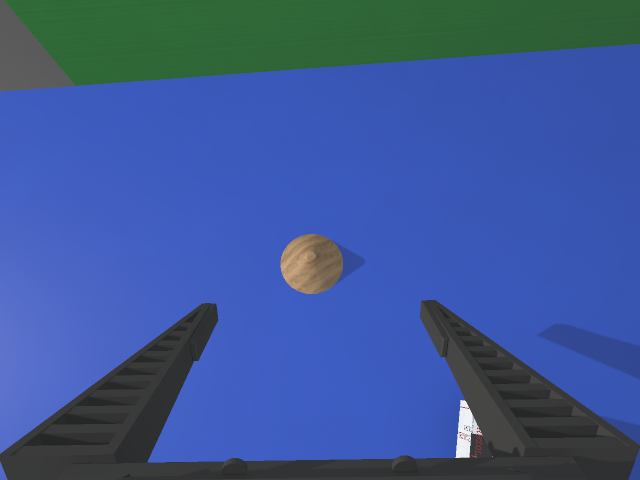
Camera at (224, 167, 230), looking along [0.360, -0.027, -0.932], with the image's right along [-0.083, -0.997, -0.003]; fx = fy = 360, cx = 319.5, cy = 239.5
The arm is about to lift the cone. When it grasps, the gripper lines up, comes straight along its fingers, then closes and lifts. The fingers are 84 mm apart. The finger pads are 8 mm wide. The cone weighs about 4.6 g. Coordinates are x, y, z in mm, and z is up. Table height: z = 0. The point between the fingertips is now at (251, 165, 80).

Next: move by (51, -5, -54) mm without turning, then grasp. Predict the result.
The fingers miss it, and close on air.

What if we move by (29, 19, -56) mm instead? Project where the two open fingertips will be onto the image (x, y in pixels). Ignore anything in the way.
(211, 281) and (354, 279)

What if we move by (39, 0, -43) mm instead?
(239, 255) and (388, 253)

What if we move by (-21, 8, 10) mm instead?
(187, 366) and (415, 363)

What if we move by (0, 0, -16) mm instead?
(226, 317) and (411, 315)

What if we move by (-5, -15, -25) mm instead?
(263, 327) and (439, 325)

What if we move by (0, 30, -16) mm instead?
(160, 323) and (346, 320)
